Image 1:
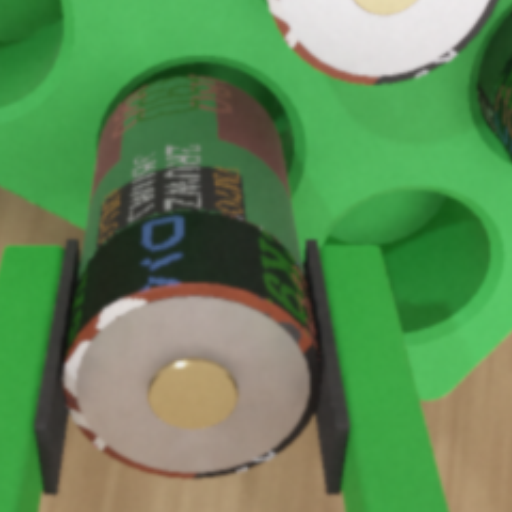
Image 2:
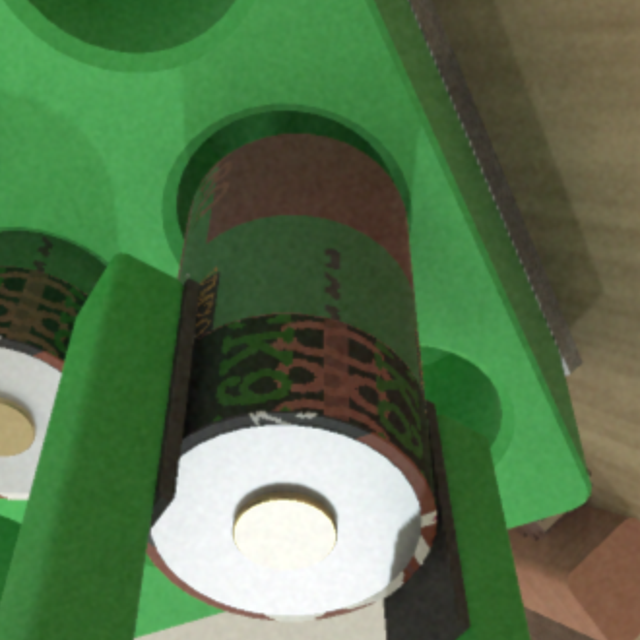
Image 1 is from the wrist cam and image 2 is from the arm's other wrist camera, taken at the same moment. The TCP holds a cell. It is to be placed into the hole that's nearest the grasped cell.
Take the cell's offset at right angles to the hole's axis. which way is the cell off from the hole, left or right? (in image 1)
left
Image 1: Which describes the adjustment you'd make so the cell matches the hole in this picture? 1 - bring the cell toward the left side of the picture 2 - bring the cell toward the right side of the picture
2
